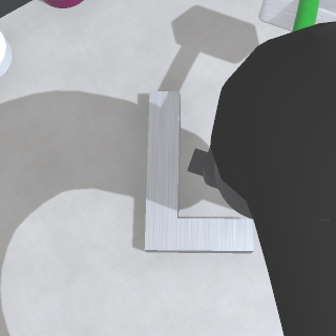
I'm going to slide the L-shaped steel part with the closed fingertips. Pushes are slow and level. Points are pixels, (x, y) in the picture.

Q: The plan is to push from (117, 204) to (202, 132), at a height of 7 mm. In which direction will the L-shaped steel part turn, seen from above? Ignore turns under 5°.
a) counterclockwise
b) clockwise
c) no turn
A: b
